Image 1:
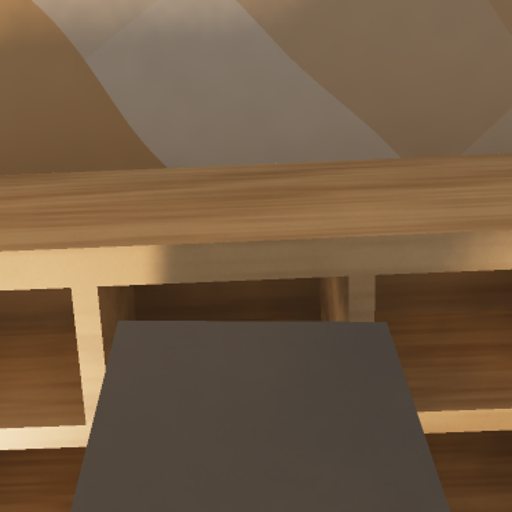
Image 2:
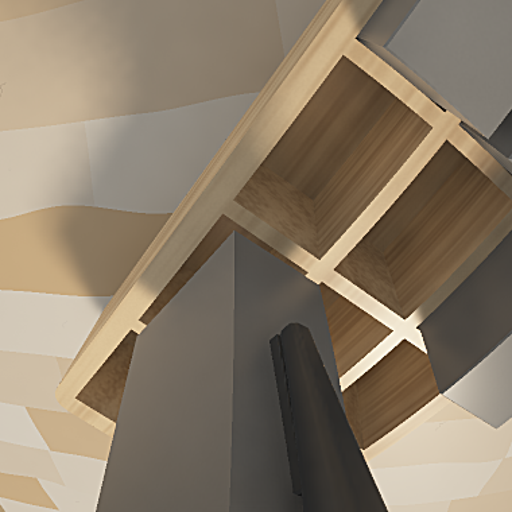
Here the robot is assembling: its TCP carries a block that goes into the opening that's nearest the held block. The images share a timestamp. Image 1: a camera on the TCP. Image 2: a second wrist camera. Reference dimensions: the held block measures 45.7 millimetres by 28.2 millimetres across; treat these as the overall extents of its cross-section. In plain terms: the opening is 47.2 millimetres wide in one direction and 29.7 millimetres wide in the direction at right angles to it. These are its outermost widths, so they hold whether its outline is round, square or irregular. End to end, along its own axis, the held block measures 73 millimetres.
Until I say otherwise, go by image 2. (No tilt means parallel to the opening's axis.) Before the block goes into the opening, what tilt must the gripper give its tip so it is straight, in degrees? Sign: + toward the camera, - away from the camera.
-4°
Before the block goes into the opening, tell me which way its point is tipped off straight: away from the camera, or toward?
Toward
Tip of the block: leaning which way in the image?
Left
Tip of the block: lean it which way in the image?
Right
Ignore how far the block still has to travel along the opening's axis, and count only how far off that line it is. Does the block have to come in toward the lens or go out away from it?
out
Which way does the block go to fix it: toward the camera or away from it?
Away from the camera, 3.7 mm.
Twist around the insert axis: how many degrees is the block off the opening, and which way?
3°, clockwise
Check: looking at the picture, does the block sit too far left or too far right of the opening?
Too far right
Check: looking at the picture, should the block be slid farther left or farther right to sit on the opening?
Farther left
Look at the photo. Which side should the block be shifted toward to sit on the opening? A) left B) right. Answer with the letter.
A
